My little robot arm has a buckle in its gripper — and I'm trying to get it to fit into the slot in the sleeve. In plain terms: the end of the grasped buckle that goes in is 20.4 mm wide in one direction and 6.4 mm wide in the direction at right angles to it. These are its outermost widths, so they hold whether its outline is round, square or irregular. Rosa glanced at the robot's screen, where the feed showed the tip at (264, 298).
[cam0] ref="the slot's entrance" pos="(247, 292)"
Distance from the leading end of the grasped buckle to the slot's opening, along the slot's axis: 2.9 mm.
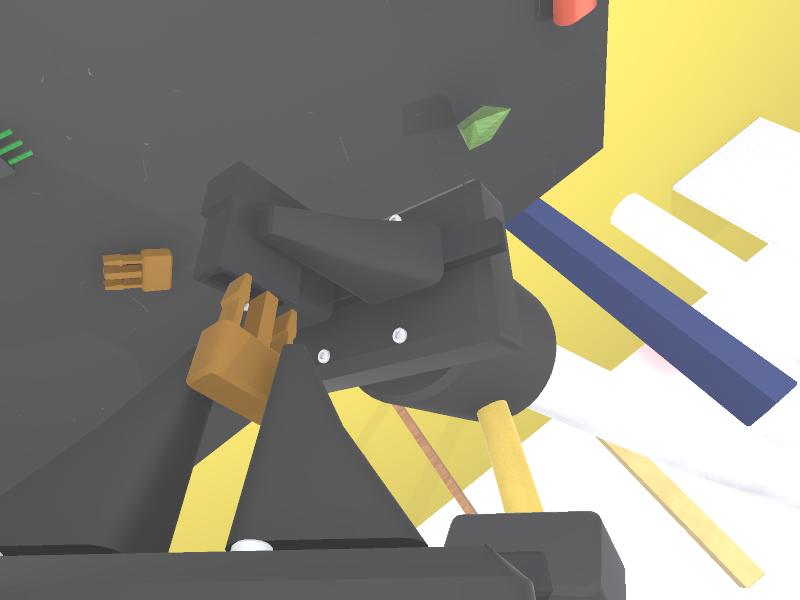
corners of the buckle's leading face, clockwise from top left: (229, 283), (246, 272), (297, 312), (280, 322)
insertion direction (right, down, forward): [0.01, -0.89, 0.46]
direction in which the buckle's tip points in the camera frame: [-0.06, -0.69, 0.72]
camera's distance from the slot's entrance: 13.2 cm
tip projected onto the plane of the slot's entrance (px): (266, 289)
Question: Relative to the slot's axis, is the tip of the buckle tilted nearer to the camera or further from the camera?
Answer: further
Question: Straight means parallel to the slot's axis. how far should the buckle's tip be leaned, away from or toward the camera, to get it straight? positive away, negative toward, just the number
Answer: -19°
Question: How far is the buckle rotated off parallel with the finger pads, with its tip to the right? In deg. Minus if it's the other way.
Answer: -3
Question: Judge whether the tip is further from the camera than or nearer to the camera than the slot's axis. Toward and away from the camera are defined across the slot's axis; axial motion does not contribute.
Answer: nearer
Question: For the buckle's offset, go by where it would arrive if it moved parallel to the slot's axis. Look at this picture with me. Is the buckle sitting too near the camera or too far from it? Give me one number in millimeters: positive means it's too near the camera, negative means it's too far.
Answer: +4 mm
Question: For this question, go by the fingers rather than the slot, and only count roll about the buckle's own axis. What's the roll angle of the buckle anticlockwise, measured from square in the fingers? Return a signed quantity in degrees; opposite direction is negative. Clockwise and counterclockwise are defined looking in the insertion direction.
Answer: 32
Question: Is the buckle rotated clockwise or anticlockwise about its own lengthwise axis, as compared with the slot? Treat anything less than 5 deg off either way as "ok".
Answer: ok
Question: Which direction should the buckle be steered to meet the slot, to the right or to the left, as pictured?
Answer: It should be steered to the left.
